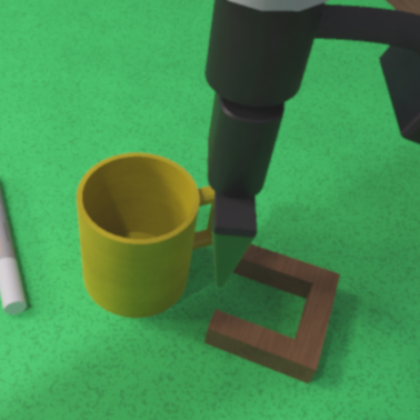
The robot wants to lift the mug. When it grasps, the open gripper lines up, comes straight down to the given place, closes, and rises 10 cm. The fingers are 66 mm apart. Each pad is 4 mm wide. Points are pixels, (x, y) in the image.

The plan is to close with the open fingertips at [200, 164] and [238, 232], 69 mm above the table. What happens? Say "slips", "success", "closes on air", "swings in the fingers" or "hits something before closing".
success
